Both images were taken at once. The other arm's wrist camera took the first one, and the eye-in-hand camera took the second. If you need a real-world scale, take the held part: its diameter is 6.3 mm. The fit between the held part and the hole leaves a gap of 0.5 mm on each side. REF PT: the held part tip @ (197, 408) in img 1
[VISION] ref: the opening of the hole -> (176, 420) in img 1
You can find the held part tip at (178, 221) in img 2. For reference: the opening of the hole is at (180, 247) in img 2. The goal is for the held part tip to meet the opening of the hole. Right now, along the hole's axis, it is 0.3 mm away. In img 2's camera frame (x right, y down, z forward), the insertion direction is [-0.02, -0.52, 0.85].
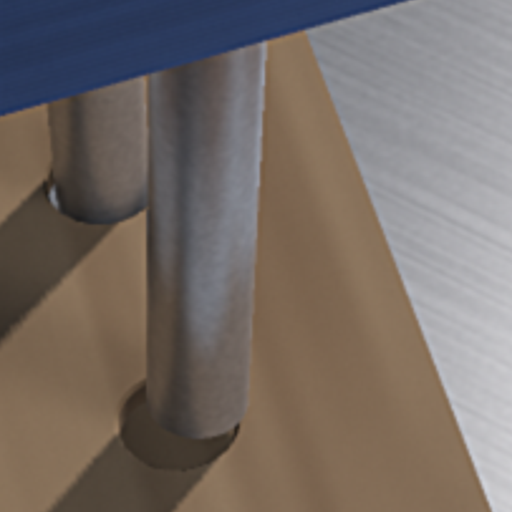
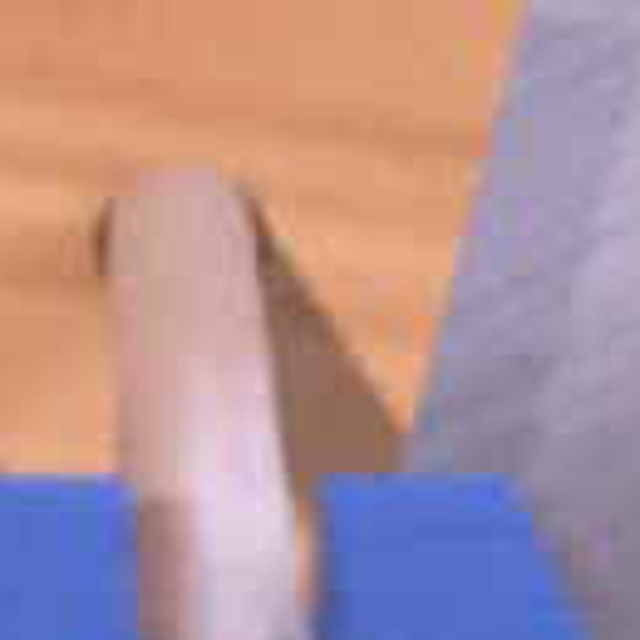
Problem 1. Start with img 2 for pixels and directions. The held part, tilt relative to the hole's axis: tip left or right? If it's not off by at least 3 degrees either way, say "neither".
neither
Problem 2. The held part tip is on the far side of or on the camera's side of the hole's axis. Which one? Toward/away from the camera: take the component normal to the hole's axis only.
Camera's side
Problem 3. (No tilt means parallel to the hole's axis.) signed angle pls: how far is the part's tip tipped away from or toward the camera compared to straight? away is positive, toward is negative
+3°
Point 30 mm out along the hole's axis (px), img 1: (160, 65)
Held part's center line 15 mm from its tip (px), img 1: (201, 236)
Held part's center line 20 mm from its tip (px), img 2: (196, 437)
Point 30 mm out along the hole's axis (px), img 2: (225, 633)
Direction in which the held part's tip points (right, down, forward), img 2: [0.00, -0.48, 0.88]
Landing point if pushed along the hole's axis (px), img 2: (178, 218)
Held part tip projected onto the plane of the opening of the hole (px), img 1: (197, 411)
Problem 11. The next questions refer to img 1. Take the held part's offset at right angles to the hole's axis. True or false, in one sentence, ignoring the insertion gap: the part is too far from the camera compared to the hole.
True, it is too far from the camera.
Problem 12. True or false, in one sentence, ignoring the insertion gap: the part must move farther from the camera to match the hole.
False, it must not move farther from the camera.
